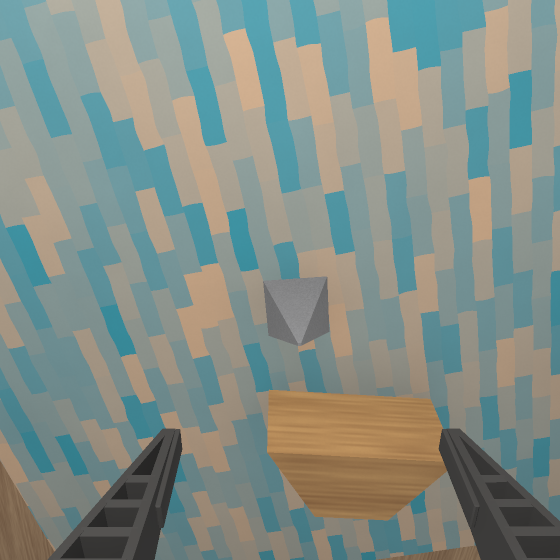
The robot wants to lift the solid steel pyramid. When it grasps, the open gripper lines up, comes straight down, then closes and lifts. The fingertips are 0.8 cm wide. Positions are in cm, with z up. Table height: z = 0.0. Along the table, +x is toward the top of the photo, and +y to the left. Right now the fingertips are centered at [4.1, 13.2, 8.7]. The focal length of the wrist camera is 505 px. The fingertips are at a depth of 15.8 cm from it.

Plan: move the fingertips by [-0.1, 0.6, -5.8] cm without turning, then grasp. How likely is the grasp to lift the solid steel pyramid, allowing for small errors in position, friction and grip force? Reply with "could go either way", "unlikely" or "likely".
could go either way

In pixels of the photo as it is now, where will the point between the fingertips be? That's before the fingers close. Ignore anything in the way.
[287, 342]

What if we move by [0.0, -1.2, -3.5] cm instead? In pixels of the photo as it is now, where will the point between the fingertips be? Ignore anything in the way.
[336, 371]

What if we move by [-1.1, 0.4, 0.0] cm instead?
[296, 464]

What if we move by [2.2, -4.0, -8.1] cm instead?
[393, 270]

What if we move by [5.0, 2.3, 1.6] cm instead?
[227, 325]

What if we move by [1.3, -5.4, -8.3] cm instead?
[421, 286]

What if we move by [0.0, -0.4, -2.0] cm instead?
[319, 397]
